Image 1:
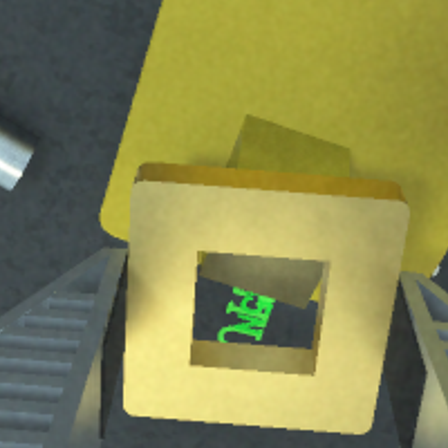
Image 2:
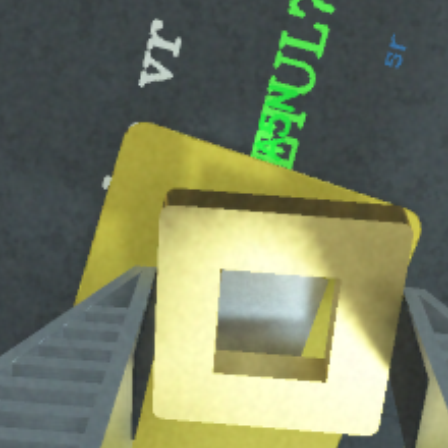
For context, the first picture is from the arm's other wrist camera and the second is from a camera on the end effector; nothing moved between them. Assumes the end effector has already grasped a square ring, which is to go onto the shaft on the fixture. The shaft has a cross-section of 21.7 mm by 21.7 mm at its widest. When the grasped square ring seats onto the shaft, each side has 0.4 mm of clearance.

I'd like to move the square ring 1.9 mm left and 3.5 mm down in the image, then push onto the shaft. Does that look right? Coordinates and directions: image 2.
Not yet. Tilt the square ring's tail end 4.1 degrees right and 12.9 degrees up in the image, pivoting on its leading end. Turn it 14.4 degrees clockwise, as seen from its tail end. Then make that move, and push it straight on.
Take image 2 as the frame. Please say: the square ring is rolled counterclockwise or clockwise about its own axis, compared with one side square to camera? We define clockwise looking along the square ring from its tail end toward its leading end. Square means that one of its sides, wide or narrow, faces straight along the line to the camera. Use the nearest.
clockwise
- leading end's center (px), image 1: (257, 290)
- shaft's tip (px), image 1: (271, 250)
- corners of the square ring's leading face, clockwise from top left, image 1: (137, 160), (404, 181), (364, 406), (128, 387)
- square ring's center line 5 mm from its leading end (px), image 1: (257, 303)
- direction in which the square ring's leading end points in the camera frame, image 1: [0.05, -0.48, 0.87]
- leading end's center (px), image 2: (274, 305)
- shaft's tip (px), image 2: (262, 312)
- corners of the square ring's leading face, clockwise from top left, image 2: (165, 186), (408, 205), (372, 410), (157, 393)
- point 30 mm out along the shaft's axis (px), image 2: (274, 352)
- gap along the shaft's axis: 7.8 mm
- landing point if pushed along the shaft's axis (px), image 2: (271, 296)
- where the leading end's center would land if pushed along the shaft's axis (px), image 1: (260, 264)
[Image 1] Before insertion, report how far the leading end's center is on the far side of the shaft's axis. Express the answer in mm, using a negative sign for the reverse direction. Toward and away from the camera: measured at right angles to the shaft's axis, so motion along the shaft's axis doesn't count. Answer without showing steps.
3.6
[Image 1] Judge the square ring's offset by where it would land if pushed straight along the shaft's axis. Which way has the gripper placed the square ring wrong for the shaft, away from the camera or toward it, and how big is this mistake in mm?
Away from the camera, 3.6 mm.
